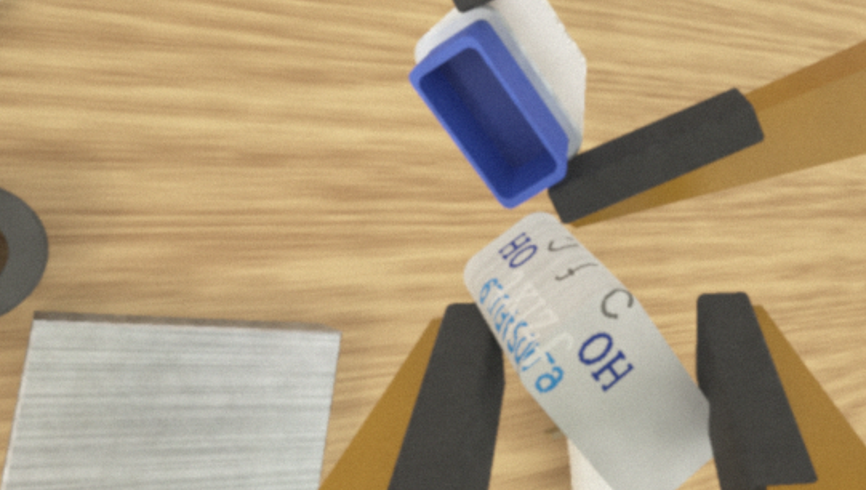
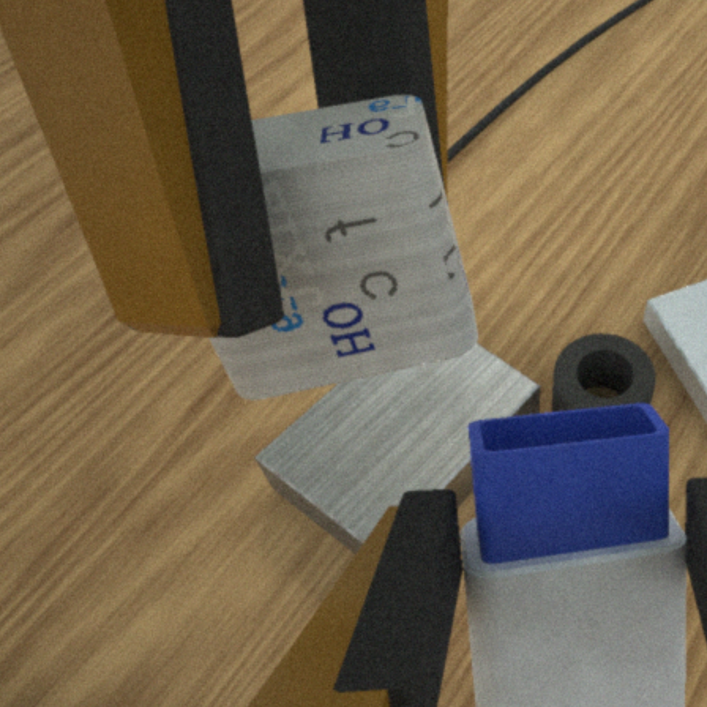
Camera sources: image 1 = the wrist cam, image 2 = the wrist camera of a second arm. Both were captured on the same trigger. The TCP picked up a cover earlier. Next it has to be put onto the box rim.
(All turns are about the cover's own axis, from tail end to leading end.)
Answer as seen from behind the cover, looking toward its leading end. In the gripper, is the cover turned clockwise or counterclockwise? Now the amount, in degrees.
Counterclockwise, 30.6°

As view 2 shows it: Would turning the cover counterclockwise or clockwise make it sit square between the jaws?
Clockwise

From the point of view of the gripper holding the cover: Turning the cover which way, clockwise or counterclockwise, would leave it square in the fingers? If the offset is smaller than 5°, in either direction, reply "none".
Clockwise

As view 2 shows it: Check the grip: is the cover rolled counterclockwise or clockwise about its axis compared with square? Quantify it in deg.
Counterclockwise, 30.6°
